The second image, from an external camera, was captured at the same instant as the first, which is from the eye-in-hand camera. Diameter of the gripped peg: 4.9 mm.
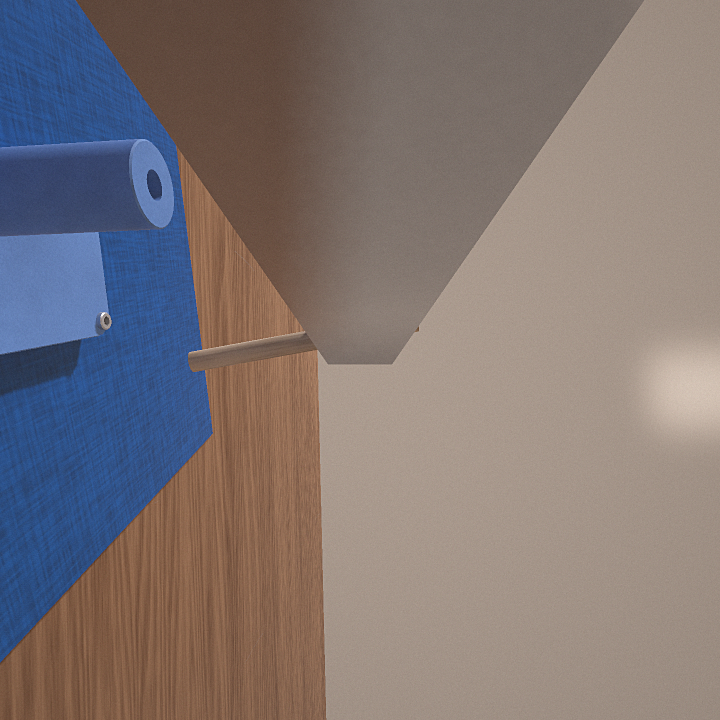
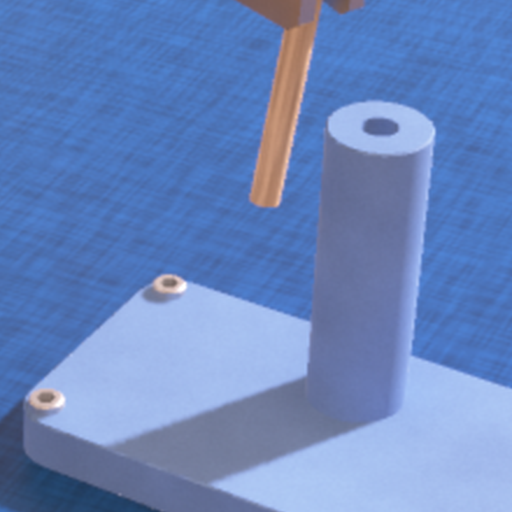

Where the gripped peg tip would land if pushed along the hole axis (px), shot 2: [262, 228]

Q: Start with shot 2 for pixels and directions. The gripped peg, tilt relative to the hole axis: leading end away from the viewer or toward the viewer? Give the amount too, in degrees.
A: 5° toward
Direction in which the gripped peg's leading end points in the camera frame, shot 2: [-0.15, 0.81, 0.56]
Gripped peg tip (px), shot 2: [264, 200]

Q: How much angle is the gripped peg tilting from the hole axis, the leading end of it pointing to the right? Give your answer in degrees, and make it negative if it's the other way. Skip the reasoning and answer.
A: -8

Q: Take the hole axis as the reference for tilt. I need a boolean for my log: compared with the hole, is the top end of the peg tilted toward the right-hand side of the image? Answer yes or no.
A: yes
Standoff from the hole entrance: 5.4 mm
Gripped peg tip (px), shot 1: [192, 362]
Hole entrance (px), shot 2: [380, 126]

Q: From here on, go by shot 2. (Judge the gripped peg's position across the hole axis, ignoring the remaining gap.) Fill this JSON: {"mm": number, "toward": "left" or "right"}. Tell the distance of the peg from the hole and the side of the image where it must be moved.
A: {"mm": 18.6, "toward": "right"}

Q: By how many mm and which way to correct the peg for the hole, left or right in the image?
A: 18.6 mm right
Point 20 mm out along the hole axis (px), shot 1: [240, 180]
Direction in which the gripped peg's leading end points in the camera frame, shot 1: [-0.98, 0.18, 0.02]
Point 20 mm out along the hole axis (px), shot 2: [389, 23]
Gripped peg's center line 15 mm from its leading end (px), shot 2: [282, 116]
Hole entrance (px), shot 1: [154, 185]
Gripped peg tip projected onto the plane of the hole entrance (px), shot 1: [170, 362]
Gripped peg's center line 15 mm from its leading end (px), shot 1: [253, 350]

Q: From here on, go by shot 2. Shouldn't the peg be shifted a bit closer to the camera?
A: No

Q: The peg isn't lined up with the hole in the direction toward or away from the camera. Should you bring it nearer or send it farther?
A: Farther

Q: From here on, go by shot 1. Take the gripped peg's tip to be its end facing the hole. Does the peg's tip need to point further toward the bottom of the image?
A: No

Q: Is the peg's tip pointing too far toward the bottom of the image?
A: Yes
